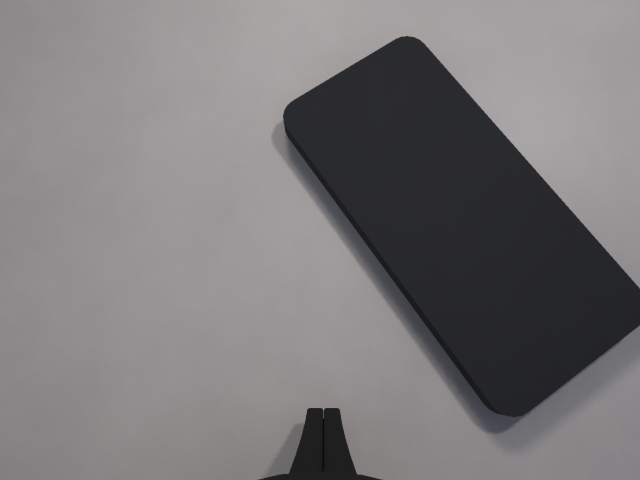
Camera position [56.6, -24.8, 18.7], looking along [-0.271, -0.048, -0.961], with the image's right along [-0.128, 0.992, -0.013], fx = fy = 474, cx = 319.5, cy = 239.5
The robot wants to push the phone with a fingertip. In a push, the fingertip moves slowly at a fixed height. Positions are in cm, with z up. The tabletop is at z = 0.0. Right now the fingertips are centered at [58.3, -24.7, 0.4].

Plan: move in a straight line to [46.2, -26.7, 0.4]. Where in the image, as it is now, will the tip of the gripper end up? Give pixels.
[314, 122]

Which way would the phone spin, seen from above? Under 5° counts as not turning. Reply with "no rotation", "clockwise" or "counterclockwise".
clockwise
